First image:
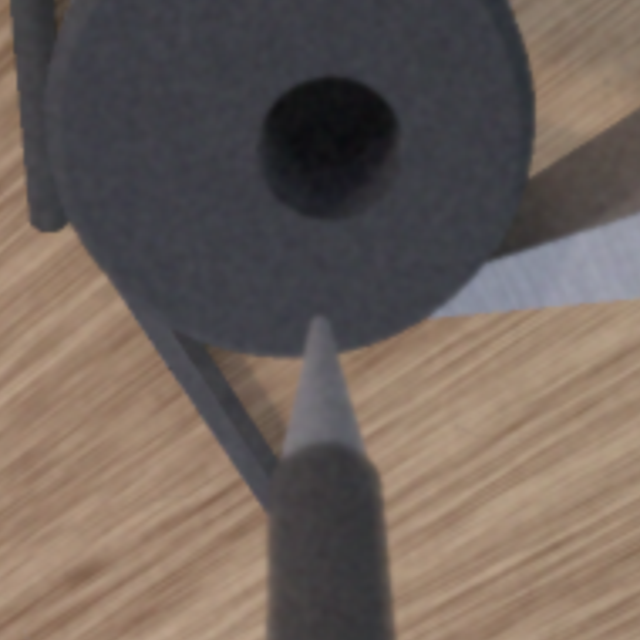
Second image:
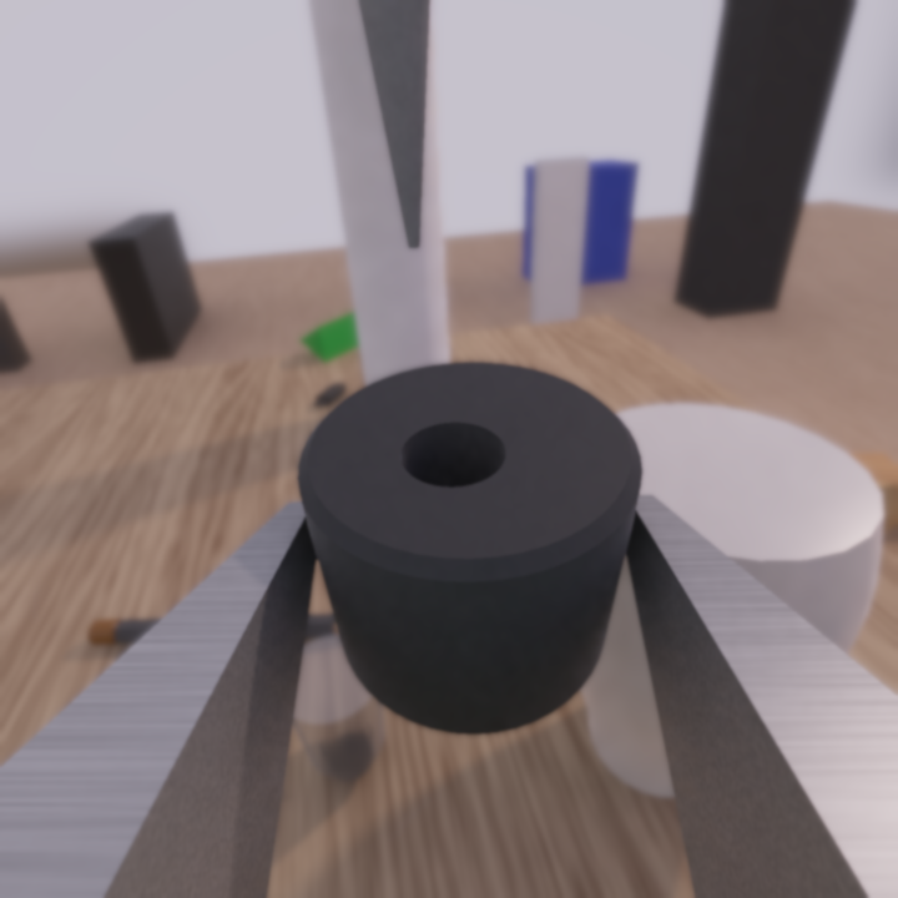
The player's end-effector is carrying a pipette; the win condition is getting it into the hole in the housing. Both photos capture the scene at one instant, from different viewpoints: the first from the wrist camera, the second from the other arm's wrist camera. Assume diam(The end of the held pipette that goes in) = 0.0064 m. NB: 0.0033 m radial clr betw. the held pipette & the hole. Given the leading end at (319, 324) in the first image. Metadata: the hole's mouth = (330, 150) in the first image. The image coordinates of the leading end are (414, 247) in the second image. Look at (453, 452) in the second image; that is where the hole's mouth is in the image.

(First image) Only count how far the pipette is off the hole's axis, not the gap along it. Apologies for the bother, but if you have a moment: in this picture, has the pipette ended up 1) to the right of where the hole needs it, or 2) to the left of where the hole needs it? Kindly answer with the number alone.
2

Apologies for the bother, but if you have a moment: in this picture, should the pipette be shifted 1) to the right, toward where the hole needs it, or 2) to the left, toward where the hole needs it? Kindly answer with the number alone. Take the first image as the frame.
1

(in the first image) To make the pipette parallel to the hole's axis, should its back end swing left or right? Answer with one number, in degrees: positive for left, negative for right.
0

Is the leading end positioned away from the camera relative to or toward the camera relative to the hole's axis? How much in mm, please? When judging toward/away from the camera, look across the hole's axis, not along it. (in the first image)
4.1 mm away

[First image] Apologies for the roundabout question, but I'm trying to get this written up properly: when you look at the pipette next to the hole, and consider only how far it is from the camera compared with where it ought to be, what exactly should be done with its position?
Move it closer to the camera
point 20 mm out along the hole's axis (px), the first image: (334, 250)
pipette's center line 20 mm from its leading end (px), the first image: (324, 466)
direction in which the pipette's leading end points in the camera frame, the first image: [-0.01, -0.64, 0.77]
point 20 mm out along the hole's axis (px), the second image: (446, 297)
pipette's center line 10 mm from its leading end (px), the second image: (405, 134)
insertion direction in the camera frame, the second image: [0.04, 0.79, 0.61]
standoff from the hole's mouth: 24.3 mm
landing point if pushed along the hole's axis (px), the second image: (428, 438)
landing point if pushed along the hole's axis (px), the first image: (316, 195)

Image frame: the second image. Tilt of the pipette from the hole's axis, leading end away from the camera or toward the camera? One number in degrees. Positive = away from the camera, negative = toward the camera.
0
